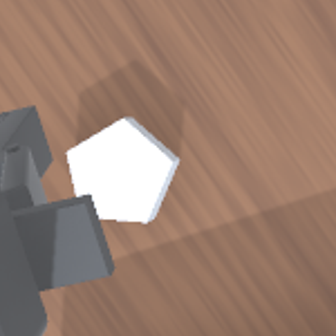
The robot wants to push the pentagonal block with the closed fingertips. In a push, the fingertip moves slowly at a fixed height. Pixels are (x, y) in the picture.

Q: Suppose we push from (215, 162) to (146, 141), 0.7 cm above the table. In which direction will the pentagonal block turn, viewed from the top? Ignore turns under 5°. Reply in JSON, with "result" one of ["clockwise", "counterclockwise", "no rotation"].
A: {"result": "counterclockwise"}

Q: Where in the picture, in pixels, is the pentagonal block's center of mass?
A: (122, 173)

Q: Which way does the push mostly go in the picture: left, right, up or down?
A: left
